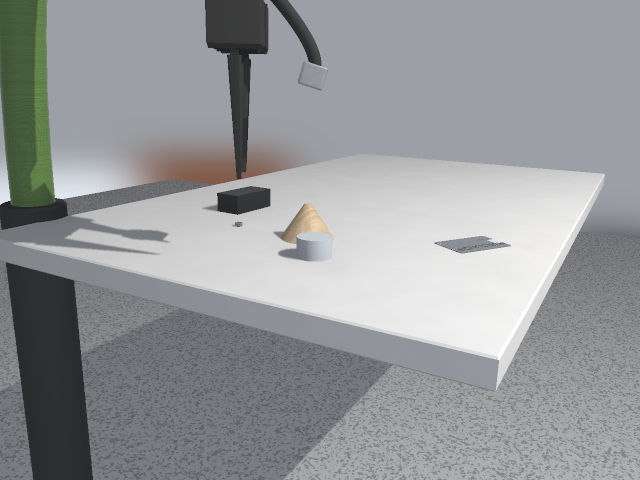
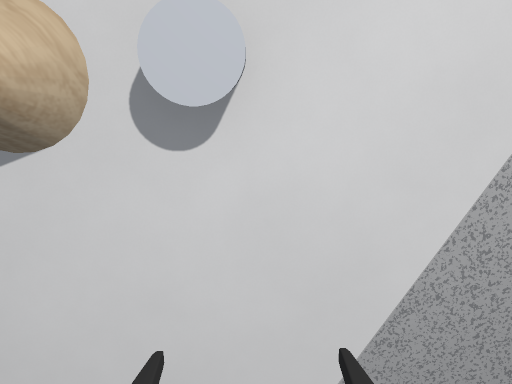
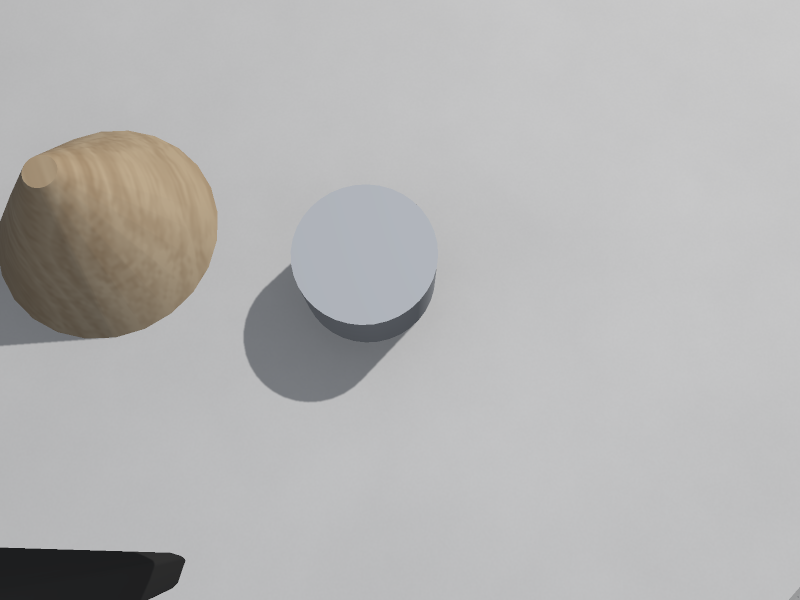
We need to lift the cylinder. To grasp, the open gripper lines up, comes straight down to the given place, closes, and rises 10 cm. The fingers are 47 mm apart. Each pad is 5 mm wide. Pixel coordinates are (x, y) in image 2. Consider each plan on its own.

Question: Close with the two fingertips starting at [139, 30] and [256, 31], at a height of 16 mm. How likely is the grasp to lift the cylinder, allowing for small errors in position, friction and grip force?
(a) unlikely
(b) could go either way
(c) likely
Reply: b

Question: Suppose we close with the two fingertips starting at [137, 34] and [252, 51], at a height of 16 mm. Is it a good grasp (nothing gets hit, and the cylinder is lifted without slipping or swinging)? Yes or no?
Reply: Yes
